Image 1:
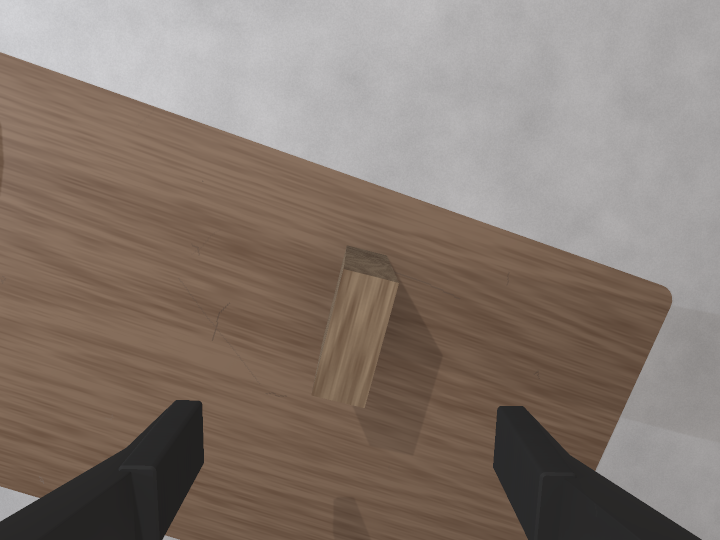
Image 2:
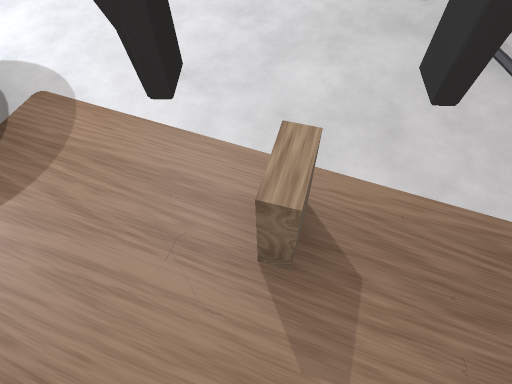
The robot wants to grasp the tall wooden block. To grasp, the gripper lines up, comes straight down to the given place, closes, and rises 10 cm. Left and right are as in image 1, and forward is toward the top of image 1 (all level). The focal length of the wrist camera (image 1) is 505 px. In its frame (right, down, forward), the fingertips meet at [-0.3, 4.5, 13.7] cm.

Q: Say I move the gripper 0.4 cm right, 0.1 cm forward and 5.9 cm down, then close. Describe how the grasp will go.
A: It's held firmly, and lifts cleanly.

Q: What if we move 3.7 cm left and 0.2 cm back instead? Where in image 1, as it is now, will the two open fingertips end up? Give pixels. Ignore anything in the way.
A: [68, 440] and [360, 445]

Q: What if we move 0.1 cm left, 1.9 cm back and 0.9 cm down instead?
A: [213, 477] and [481, 482]

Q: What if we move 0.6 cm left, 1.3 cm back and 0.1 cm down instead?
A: [185, 475] and [469, 479]

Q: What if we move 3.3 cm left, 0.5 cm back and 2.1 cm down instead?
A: [120, 413] and [372, 417]

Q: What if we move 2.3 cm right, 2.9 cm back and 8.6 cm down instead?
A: [314, 398] and [489, 401]

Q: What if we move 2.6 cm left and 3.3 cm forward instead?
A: [96, 315] and [401, 321]

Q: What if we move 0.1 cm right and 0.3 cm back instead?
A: [208, 443] and [497, 448]

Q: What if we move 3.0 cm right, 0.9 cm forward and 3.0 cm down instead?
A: [320, 362] and [561, 366]
